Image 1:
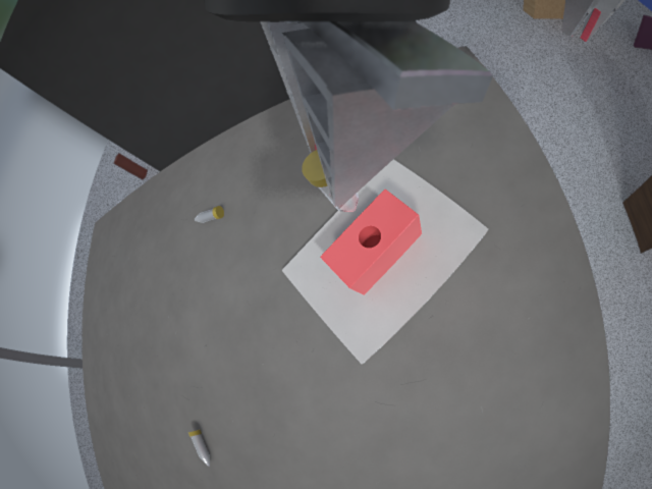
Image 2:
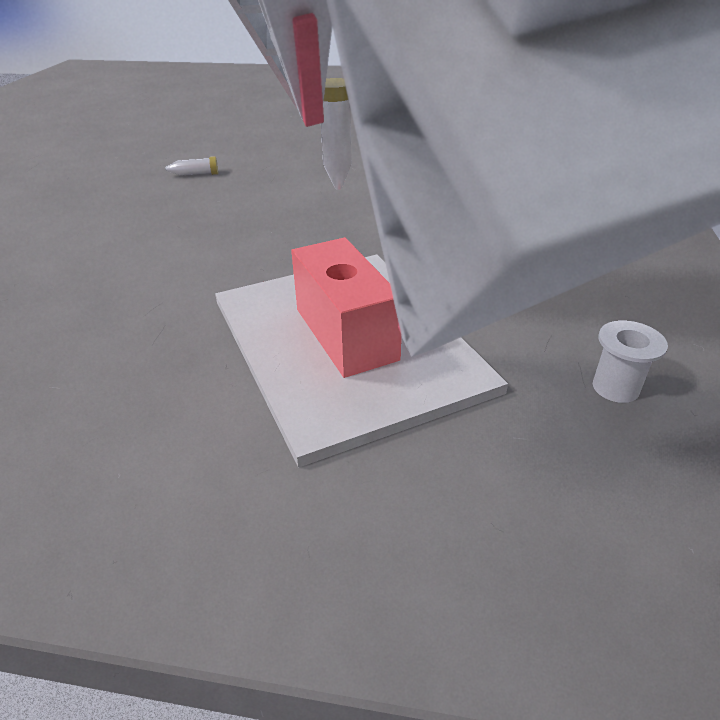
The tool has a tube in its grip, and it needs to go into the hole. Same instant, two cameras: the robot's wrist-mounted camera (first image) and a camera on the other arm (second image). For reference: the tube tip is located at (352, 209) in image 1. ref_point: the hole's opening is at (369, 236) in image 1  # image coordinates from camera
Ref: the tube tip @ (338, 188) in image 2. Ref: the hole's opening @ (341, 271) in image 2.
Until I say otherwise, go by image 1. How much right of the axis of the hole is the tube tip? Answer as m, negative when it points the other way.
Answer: +0.0015
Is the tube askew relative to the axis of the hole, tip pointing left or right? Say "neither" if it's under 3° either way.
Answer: neither
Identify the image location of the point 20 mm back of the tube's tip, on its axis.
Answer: (340, 192)
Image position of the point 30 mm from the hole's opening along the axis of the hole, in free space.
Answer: (357, 220)
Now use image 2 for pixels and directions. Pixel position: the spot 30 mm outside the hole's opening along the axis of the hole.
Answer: (339, 216)
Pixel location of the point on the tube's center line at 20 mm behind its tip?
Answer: (336, 144)
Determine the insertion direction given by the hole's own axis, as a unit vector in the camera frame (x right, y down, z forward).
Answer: [0.01, 0.78, 0.63]
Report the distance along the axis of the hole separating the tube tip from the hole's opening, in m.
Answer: 0.0446
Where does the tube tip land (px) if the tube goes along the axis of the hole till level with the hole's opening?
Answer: (341, 273)
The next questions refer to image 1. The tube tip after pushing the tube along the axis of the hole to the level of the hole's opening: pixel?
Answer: (371, 235)
